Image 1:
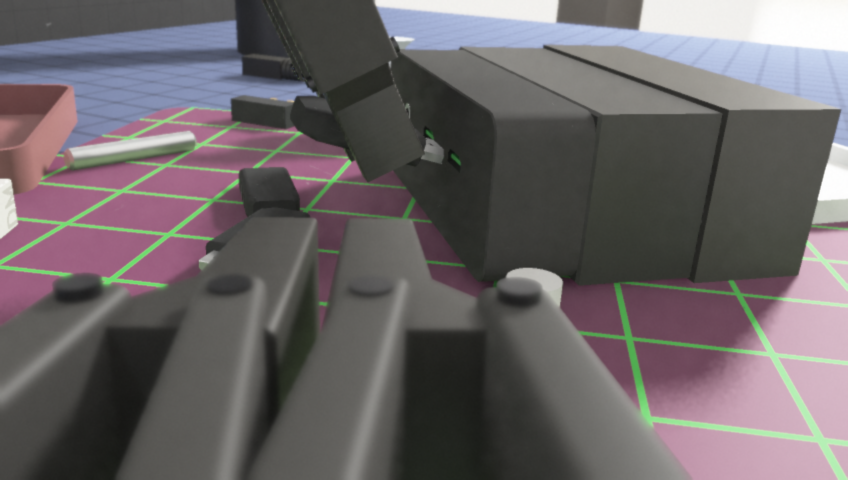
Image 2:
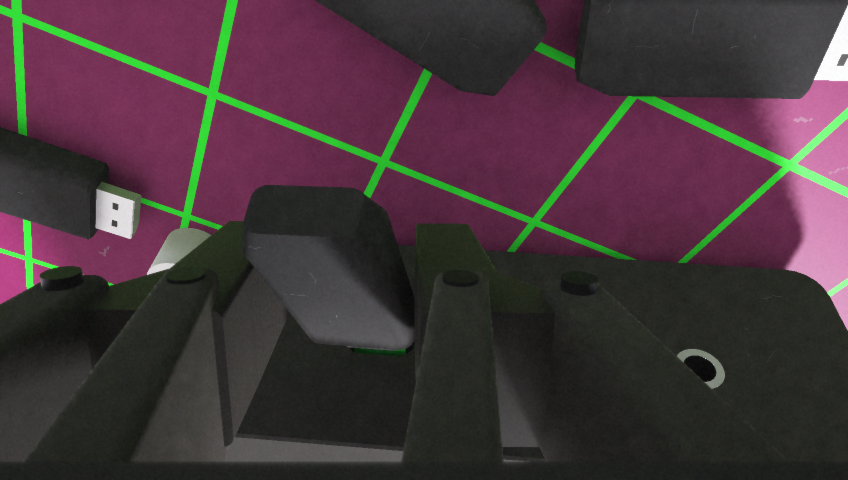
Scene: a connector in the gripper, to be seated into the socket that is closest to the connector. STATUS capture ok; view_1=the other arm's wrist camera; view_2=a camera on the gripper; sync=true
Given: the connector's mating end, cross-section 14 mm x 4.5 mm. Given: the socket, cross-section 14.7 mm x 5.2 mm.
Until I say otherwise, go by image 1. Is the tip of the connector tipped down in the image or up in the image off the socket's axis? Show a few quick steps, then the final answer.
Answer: Tip at (436, 150)
30 mm back along its center line: (355, 128)
If it were straight, that would be at (348, 152)
The difference has a component of 23.5 px up in the image
At about 3.11 px/mm, that's 23.5 / 3.11 = 7.6 mm
Its back end leans asin(7.6 / 30) = 15° that way, so its tip points down in the image
So: Down

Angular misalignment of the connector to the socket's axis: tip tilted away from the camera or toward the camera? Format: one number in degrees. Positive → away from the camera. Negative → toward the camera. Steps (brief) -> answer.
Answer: If it were straight, the connector would be seen about 74° from end-on
It's seen about 64° from end-on
Its back end leans 74 - 64 = 10° toward the camera, so its tip points away from the camera
So: 10

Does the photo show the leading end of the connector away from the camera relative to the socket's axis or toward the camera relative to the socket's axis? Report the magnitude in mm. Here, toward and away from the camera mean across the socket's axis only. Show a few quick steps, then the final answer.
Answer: Image 1: tip at (436, 150), socket at (454, 159)
Image 2: tip at (372, 338), socket at (379, 344)
Let g be the gap along the axis, d the offset away from image 1's camera, and s the offset downward in image 1
s ≈ -3.2 mm
In image 1 it looks 5.9 mm out along the axis: 0.95 g + 0.3 d = 5.9
In image 2 it looks -1.3 mm across the axis (right is positive): 1.0 d - 0.09 s = -1.3
Solving: g = 6.7 mm, d = -1.6 mm
So: Toward, 1.6 mm

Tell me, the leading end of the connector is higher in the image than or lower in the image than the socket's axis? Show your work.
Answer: Tip at (436, 150), socket at (454, 159)
Gap along the axis ≈ 6.7 mm
Pushed straight in, it lands at (455, 150)
Its miss has a component of 9.3 px up in the image
Scale that way ≈ 2.94 px/mm
Offset = 9.3 / 2.94 = 3.2 mm
So: Higher
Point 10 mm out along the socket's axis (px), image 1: (426, 160)
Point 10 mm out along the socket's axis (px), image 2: (377, 315)
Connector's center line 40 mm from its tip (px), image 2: (321, 244)
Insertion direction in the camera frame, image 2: [-0.01, 0.72, 0.69]
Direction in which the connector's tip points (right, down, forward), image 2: [0.12, 0.49, 0.86]
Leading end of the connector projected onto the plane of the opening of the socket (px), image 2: (374, 357)

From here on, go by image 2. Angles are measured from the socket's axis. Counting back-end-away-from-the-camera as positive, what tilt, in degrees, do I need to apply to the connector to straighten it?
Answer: 16 degrees

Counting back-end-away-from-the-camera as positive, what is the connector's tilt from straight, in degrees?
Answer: -16 degrees
